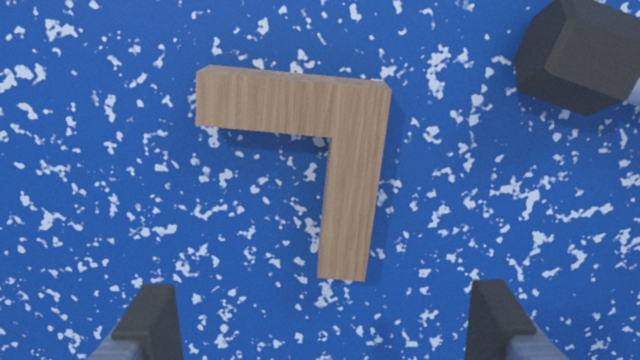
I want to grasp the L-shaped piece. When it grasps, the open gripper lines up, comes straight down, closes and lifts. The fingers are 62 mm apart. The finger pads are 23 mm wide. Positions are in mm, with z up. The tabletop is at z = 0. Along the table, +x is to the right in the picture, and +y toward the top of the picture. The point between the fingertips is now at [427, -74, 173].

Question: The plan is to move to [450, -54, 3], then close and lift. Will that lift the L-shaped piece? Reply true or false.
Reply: false

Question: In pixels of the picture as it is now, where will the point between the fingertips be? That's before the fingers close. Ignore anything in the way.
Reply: [365, 99]

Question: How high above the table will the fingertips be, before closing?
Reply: 3 mm

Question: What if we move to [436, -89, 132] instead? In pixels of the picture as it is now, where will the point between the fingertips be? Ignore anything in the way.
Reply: [352, 290]

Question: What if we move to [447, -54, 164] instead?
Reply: [414, 228]

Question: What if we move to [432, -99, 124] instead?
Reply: [338, 303]
